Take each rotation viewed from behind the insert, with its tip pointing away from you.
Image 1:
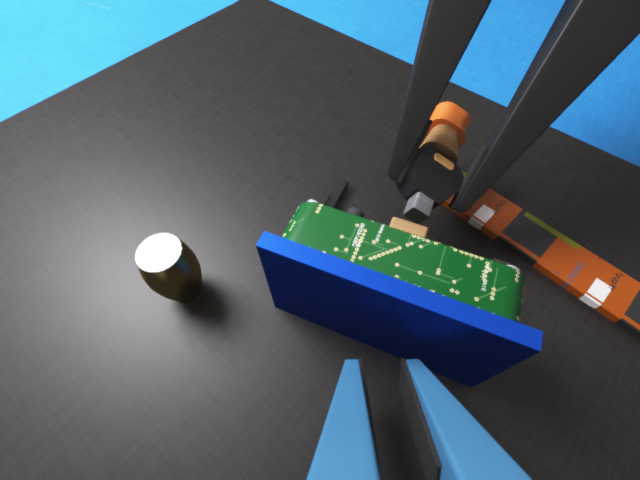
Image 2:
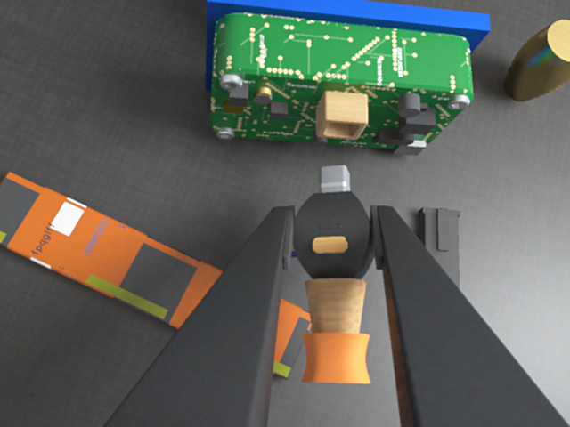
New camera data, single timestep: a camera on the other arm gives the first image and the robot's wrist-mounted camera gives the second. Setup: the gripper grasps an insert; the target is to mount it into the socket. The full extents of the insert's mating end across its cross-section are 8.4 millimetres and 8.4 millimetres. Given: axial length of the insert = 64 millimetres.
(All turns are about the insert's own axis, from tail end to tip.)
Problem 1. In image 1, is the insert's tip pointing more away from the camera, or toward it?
Toward
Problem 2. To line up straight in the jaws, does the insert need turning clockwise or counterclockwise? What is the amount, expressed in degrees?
10.6° clockwise
